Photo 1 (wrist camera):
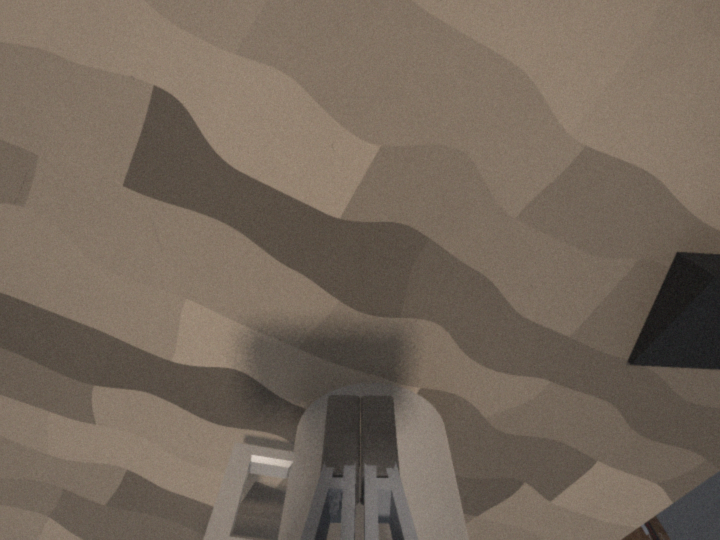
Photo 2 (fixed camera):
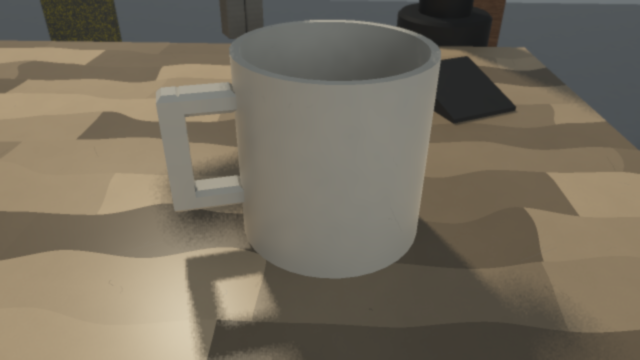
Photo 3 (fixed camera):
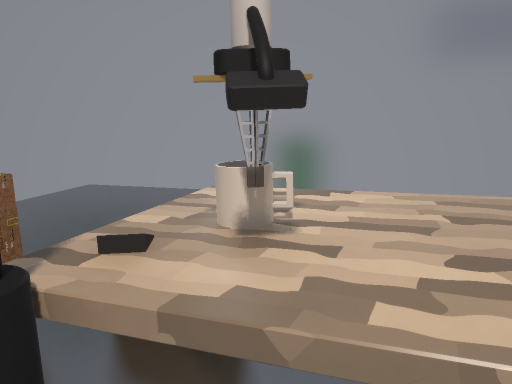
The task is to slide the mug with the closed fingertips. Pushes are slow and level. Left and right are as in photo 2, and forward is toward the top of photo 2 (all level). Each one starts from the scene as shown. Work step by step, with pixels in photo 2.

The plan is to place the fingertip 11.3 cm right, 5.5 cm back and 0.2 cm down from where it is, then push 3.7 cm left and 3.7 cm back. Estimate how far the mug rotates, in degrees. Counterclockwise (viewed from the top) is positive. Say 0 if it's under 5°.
Center of mass: (318, 156)
Path: (490, 77) to (418, 112)
Looking along the push, its line passes 3.7 cm left of the center of mass.
Pushing on the left turns it clockwise.
Answer: -21

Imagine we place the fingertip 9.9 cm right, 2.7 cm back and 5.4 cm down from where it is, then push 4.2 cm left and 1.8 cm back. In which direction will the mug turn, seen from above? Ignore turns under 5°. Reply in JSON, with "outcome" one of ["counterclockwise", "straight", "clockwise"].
Center of mass: (318, 156)
Path: (430, 152) to (353, 170)
Looking along the push, its line passes 2.1 cm right of the center of mass.
Pushing on the right turns it counterclockwise.
Answer: {"outcome": "counterclockwise"}
